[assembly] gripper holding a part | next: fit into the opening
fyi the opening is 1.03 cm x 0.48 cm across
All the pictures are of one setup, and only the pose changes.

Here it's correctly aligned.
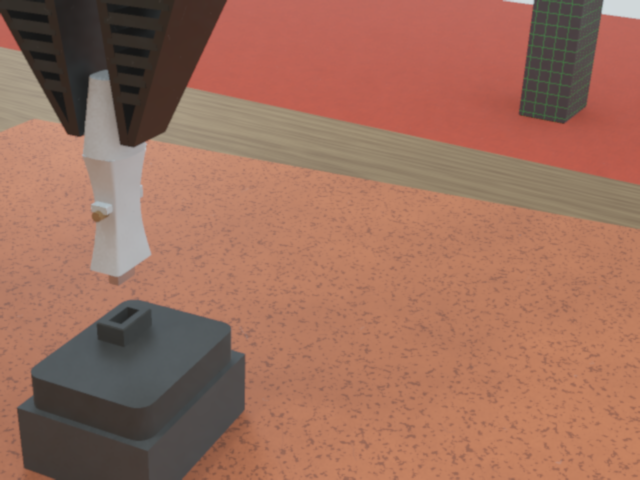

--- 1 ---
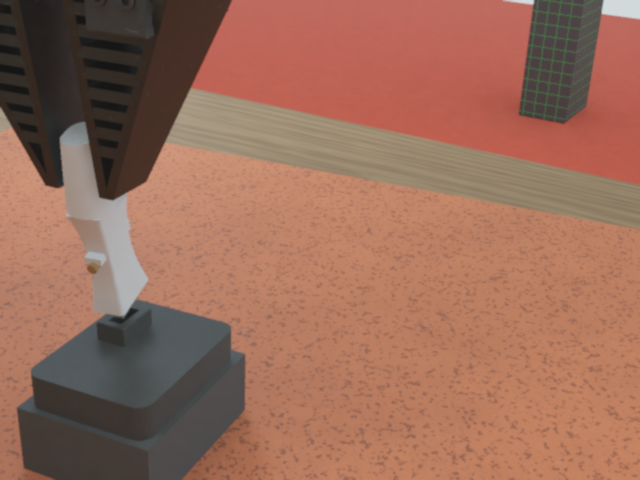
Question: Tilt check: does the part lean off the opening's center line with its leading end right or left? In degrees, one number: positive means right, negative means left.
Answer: 8
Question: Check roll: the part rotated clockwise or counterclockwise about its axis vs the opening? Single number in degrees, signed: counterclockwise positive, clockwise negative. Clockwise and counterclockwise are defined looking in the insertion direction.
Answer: 7
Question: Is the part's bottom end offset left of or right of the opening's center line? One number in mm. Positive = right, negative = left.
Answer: 0.2
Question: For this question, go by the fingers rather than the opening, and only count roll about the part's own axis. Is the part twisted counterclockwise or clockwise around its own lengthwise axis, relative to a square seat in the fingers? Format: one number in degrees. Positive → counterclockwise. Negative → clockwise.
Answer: 7
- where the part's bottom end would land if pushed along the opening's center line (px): [124, 315]

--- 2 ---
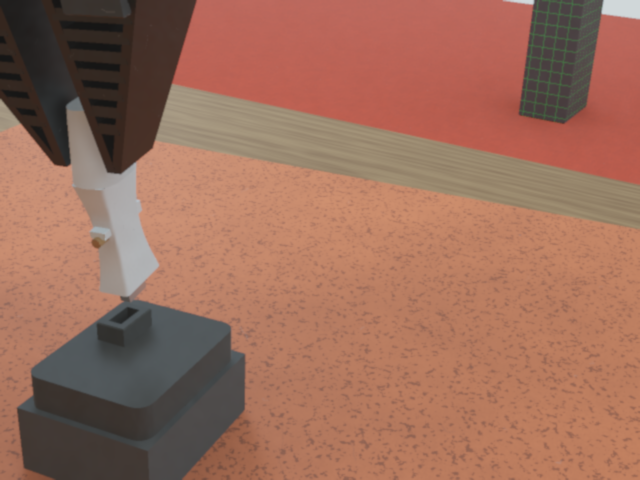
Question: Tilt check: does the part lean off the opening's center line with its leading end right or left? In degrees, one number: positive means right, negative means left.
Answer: 9
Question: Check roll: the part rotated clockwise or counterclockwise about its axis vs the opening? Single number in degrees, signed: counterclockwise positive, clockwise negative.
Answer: 0
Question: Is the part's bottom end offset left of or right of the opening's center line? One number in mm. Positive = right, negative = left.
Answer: 3.3
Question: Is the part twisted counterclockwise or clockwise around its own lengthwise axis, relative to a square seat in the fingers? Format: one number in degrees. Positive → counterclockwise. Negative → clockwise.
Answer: 0
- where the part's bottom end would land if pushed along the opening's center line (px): [135, 318]
